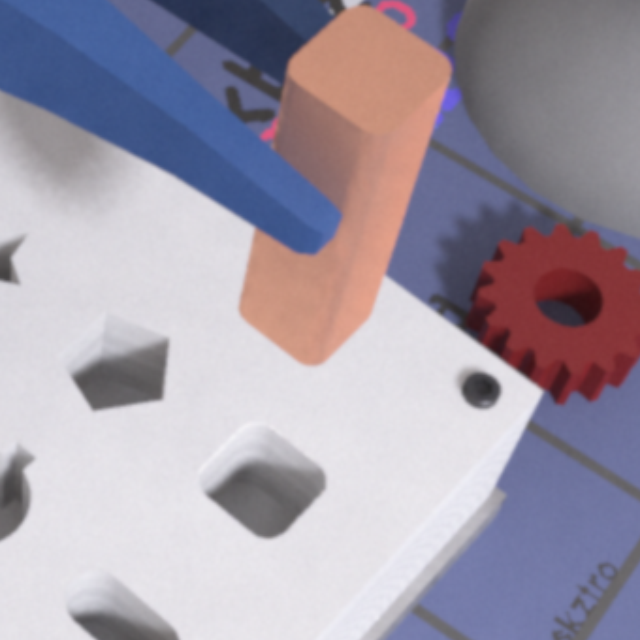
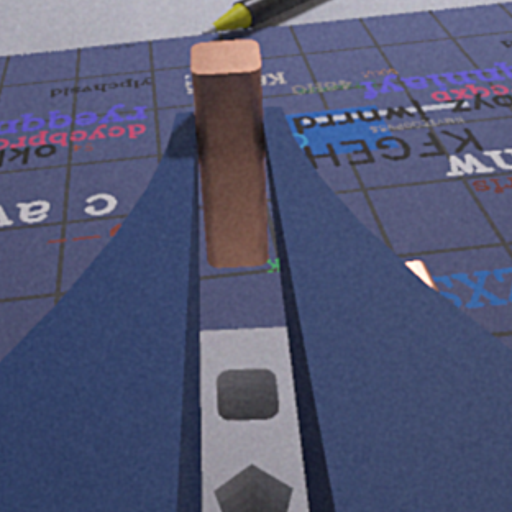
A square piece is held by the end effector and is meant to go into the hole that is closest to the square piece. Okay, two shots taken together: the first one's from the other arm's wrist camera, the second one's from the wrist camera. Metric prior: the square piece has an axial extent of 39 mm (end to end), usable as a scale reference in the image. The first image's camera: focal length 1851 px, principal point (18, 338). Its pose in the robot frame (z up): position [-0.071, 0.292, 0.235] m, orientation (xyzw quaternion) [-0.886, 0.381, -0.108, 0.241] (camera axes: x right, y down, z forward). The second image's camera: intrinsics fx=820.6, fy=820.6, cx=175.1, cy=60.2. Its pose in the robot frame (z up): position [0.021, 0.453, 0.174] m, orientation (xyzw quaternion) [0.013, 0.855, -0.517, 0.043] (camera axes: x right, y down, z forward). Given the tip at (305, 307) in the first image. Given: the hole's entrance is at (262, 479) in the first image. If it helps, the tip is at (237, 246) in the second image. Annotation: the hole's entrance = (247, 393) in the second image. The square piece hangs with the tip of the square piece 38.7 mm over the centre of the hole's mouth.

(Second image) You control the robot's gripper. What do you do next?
It's lined up and straight, so push it straight in.

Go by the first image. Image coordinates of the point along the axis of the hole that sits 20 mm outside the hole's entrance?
(284, 399)

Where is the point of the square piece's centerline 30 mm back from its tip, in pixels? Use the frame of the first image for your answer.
(353, 130)

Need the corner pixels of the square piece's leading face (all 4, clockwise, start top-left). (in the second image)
(206, 228), (265, 225), (269, 265), (207, 268)

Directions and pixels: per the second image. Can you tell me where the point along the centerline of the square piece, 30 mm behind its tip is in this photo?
(228, 102)

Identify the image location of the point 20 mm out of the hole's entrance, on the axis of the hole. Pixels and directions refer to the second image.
(242, 321)

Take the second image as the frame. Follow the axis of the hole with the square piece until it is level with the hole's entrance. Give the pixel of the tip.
(247, 395)

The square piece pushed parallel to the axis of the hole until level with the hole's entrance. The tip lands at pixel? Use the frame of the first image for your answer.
(259, 477)

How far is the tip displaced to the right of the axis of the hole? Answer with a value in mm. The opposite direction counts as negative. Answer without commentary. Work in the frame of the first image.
0
